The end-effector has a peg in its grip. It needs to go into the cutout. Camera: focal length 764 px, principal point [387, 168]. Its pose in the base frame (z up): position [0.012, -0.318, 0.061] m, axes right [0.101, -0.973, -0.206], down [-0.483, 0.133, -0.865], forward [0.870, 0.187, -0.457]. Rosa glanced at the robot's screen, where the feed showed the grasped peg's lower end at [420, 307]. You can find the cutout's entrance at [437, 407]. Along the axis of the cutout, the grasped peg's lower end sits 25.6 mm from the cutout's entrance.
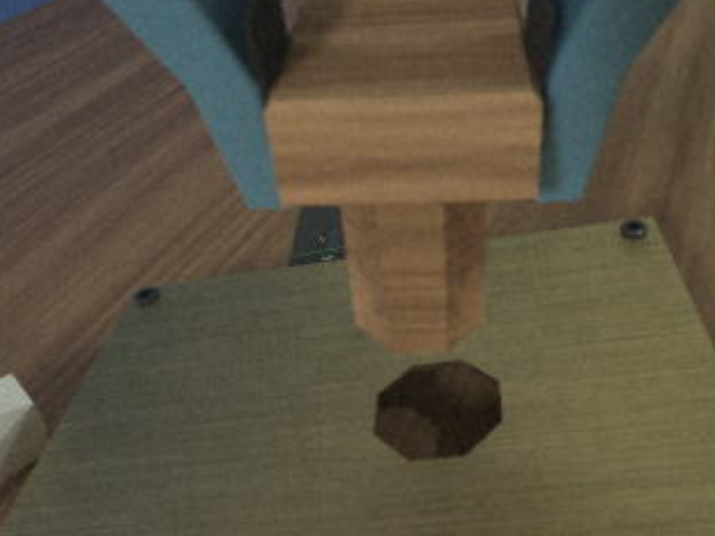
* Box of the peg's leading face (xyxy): [362, 268, 478, 352]
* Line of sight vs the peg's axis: 44°
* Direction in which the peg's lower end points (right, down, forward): [0.07, 0.81, 0.58]
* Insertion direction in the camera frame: [0.21, 0.87, 0.46]
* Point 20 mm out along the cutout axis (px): [416, 321]
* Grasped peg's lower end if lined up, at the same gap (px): [410, 295]

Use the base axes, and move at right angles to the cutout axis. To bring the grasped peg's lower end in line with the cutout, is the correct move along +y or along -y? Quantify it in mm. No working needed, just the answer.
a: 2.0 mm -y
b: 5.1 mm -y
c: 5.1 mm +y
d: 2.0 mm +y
d

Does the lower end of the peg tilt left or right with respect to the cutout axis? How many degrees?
7° left

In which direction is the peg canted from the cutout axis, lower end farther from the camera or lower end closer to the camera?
Farther

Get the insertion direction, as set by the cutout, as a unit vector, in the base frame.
[0.00, 0.00, -1.00]

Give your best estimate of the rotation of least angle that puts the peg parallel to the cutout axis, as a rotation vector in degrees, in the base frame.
[-9, 7, 0]

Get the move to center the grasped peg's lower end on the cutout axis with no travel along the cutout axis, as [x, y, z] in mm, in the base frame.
[3.5, 2.0, 0.0]

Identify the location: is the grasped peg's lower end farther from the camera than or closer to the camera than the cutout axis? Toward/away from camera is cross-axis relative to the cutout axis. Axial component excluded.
Closer

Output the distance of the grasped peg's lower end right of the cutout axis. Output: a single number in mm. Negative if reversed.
1.2

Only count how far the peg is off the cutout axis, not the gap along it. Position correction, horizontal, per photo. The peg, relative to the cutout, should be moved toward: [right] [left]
Left
